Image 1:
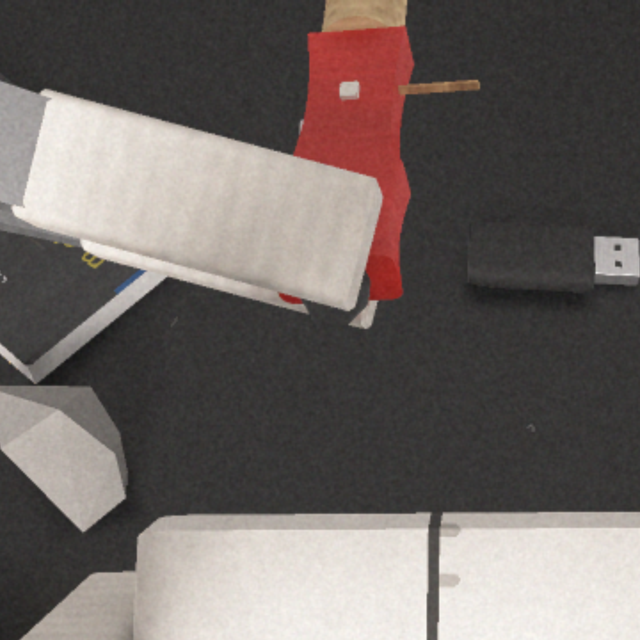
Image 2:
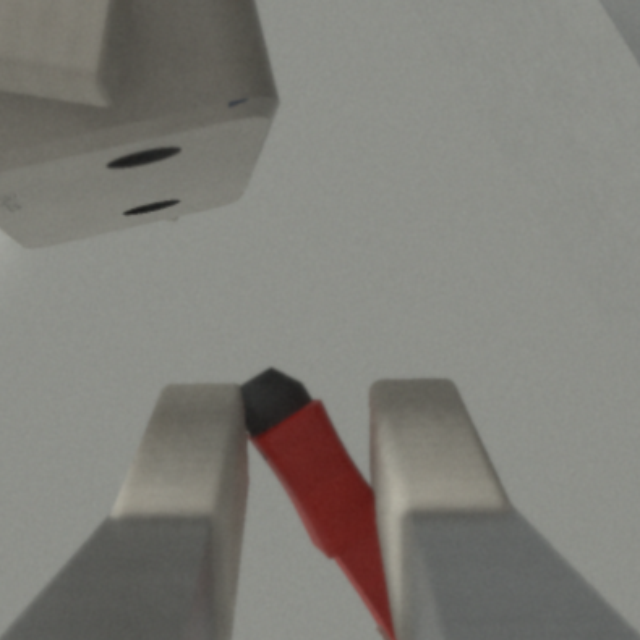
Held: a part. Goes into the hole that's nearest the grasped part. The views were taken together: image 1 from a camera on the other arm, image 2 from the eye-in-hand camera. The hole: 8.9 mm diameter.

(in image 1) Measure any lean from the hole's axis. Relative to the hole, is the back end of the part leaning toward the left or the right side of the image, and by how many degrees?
Toward the right side, 4.2 degrees
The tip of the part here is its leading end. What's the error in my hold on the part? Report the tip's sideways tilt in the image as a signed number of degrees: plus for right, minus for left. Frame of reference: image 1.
-4.2°
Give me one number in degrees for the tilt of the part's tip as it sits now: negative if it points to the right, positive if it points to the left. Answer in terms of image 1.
+4.2°
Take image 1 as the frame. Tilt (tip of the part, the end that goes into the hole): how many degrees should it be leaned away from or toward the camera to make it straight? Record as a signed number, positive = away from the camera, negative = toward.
17.8°
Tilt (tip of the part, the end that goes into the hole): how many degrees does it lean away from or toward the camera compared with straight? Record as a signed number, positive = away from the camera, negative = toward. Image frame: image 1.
-17.8°
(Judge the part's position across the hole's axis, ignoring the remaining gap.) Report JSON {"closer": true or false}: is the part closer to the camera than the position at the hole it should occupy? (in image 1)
{"closer": false}
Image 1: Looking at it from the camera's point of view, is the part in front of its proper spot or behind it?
behind
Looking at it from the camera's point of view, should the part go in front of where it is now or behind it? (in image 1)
front
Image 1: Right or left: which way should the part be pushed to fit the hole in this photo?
It should be pushed to the left.
